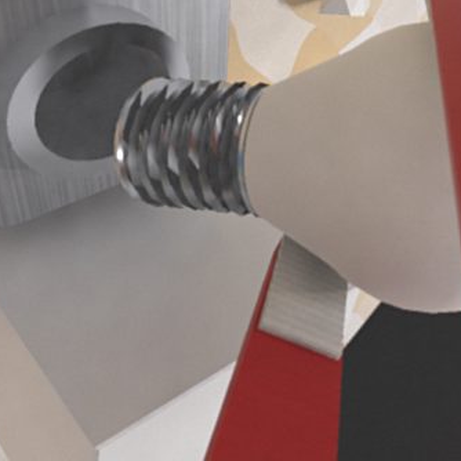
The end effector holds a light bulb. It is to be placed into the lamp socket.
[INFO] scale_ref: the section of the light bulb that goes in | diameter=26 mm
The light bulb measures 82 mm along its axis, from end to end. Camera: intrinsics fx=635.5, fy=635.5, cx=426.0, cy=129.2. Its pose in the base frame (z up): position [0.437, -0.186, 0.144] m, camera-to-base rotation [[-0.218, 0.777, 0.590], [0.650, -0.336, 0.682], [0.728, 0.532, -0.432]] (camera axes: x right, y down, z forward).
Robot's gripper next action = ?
Tilt the light bulb's rear end 34° left, pivoting on its leading end. Shift the light bulb 1.3 mm left and 6.3 mm toward the camera. Then guide it straight in.
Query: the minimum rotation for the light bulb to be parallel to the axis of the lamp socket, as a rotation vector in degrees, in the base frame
[29, 16, 0]
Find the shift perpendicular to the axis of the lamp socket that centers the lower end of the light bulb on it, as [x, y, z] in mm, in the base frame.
[-4.9, -4.2, 0.0]
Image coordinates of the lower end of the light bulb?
[153, 140]
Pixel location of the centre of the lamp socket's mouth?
[107, 104]
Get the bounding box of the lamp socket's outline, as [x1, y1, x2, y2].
[34, 44, 170, 161]
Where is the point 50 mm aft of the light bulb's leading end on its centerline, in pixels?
[399, 161]
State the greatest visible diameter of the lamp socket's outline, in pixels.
146 px
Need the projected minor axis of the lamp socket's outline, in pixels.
105 px
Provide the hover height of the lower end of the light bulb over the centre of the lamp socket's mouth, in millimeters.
8.8 mm
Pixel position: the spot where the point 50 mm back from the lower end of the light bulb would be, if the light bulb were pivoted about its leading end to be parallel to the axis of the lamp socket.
[319, 305]
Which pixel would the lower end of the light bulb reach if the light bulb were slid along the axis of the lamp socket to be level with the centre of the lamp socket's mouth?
[130, 117]
